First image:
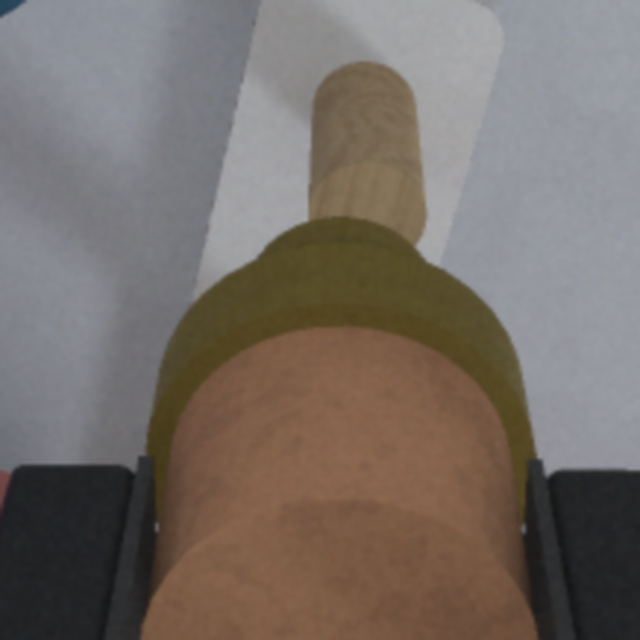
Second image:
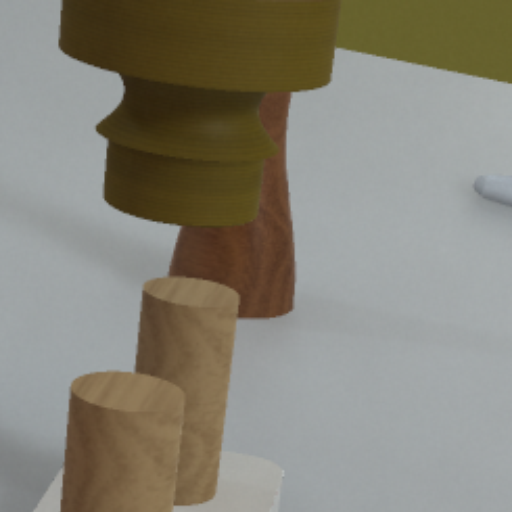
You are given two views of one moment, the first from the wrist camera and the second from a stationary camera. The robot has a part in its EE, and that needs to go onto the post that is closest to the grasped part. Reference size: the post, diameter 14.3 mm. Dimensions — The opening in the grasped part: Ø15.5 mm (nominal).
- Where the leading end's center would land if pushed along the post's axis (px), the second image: [171, 297]
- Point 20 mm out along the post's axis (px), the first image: [369, 301]
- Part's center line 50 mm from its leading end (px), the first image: [339, 601]
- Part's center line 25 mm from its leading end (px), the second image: [199, 26]
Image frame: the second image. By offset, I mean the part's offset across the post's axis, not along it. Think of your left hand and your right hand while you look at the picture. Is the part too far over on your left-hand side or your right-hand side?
It's too far over on the left-hand side.
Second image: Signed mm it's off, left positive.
3 mm
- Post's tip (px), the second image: [191, 291]
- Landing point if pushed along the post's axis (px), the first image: [340, 243]
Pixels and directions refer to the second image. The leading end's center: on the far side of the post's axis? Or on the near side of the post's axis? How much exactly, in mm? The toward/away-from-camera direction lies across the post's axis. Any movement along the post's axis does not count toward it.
Near side, 4 mm
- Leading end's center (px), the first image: [340, 301]
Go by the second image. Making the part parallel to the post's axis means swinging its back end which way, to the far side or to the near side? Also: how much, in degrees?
0°
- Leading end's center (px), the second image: [180, 206]
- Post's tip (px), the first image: [367, 215]
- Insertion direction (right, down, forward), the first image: [0.03, -0.39, 0.92]
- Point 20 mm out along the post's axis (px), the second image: [206, 157]
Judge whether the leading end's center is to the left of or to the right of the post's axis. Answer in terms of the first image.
Left
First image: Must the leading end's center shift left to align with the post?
No
